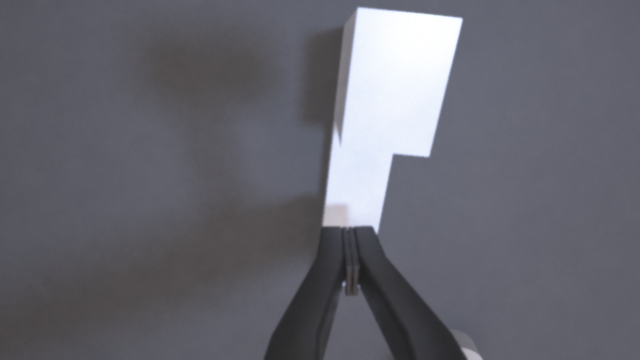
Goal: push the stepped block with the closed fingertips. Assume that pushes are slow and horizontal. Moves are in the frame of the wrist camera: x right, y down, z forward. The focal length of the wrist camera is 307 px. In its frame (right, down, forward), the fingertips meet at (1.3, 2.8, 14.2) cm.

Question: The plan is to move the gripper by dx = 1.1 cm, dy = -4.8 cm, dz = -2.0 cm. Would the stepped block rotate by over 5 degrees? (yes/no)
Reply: no

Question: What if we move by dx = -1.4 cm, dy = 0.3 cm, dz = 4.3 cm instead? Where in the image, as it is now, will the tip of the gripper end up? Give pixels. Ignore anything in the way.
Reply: (318, 230)

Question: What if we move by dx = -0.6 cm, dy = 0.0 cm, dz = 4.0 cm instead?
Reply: (330, 226)

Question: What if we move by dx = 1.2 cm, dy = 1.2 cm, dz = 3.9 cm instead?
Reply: (362, 247)

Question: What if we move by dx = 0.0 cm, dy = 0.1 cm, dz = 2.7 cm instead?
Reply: (342, 231)

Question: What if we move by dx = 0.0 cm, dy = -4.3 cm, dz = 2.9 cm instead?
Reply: (342, 153)

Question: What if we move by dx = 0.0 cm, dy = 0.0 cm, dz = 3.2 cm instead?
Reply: (342, 228)

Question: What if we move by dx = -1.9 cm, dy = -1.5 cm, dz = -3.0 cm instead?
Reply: (302, 213)

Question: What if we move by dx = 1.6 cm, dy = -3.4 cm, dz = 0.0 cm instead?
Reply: (381, 166)
